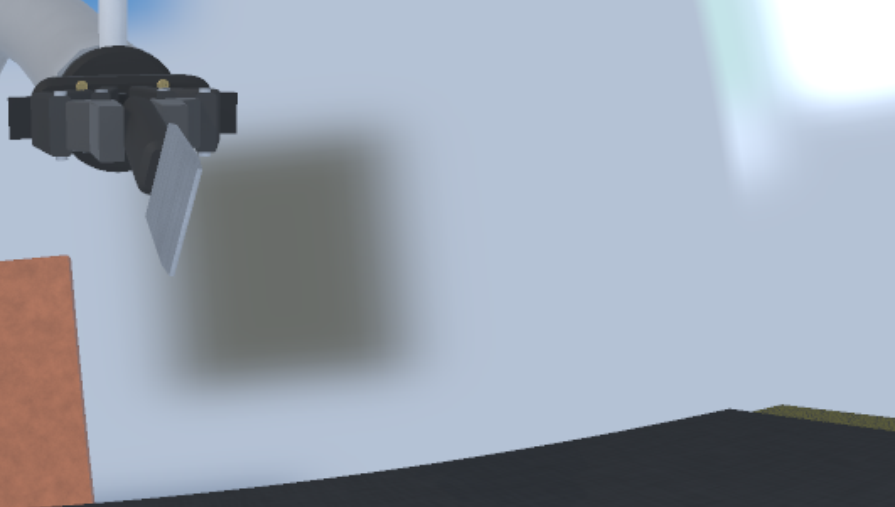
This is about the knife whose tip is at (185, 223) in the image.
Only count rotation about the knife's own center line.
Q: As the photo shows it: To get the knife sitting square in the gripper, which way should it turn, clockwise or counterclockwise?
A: counterclockwise
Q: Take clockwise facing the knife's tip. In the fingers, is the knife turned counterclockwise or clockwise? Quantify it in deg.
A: 13 degrees clockwise
